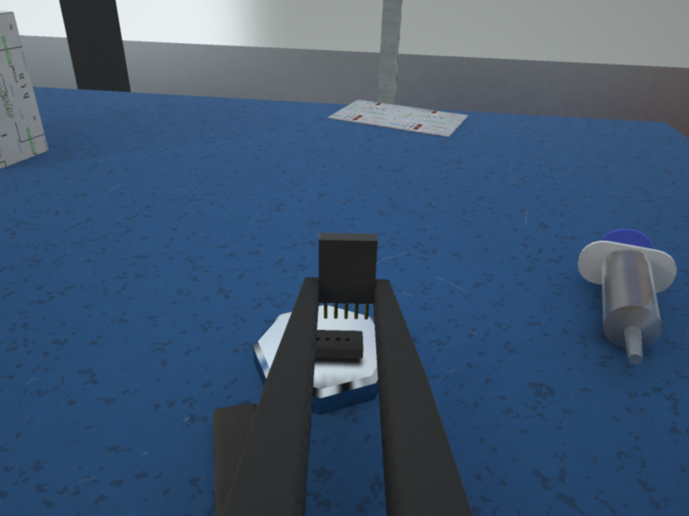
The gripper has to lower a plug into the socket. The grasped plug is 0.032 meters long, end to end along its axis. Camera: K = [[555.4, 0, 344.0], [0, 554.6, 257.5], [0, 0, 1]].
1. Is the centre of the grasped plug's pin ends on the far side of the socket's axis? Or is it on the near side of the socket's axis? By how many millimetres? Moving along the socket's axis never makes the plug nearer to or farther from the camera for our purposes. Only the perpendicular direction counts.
0.1 mm to the near side

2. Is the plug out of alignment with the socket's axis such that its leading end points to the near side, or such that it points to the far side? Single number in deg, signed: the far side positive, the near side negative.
0

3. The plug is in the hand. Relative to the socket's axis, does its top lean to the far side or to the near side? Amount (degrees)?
0°

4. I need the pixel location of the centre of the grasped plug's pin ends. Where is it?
(345, 318)

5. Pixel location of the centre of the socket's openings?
(328, 338)

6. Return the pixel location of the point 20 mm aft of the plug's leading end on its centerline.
(347, 268)

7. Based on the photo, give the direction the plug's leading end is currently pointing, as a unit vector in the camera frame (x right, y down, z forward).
[-0.02, 0.86, 0.51]

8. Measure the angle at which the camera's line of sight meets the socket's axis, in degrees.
51

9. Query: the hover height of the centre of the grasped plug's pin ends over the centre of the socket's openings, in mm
9.4

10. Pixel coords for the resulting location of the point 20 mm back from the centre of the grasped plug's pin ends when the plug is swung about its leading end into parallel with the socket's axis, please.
(347, 268)

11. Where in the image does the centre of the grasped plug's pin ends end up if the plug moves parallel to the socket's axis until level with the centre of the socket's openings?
(345, 339)
